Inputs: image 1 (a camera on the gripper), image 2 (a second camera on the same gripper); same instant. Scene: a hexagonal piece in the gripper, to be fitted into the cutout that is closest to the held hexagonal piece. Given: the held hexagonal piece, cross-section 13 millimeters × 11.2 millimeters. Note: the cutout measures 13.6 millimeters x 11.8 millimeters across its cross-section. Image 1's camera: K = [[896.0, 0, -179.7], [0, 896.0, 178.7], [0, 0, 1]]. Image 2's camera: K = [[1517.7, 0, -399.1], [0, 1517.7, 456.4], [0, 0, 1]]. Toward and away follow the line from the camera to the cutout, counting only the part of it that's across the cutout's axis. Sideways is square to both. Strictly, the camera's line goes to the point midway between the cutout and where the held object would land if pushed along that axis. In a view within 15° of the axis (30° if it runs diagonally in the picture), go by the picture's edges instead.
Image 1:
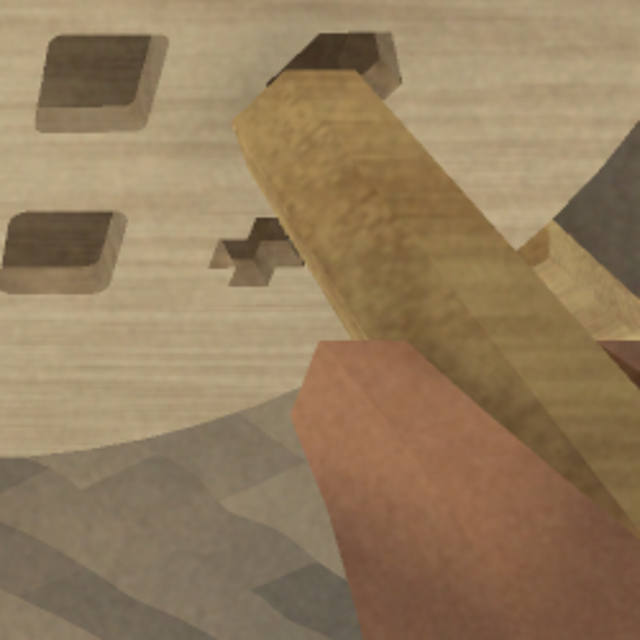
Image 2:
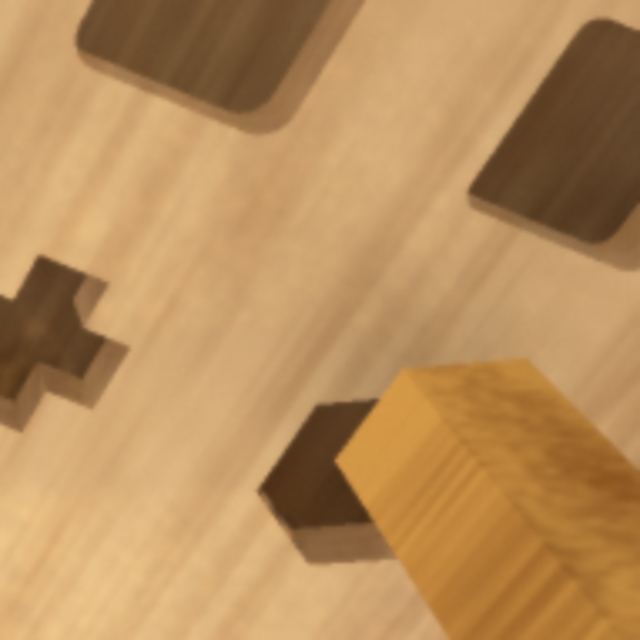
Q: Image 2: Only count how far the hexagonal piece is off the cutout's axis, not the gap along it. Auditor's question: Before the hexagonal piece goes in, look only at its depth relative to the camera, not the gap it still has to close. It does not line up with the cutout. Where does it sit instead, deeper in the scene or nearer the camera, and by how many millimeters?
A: Nearer the camera, 3 mm
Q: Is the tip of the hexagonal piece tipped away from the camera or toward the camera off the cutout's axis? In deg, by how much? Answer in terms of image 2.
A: toward, 1°
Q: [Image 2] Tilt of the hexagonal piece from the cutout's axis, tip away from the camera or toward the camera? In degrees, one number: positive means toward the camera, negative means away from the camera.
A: 1
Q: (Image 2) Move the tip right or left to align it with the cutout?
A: left
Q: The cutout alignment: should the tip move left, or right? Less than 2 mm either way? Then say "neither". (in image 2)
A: left
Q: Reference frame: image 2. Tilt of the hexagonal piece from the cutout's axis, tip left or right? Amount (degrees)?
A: 0°
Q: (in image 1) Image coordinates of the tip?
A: (299, 121)
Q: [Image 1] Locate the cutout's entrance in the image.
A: (334, 84)
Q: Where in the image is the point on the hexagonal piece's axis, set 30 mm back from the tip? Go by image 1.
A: (483, 372)
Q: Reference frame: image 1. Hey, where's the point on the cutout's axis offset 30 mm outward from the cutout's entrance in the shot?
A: (513, 311)
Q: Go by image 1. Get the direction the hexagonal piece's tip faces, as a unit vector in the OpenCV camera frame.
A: [0.00, -0.62, 0.78]
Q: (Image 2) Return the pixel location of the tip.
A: (454, 450)
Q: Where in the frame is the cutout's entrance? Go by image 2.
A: (370, 482)
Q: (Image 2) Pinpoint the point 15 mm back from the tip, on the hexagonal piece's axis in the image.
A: (568, 595)
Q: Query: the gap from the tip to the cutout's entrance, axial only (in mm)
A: 6 mm
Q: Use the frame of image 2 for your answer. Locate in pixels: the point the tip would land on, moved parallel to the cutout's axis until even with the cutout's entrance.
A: (420, 406)
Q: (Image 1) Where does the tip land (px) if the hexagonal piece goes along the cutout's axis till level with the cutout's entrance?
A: (275, 87)
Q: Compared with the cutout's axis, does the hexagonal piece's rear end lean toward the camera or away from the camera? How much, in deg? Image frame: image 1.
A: toward, 1°
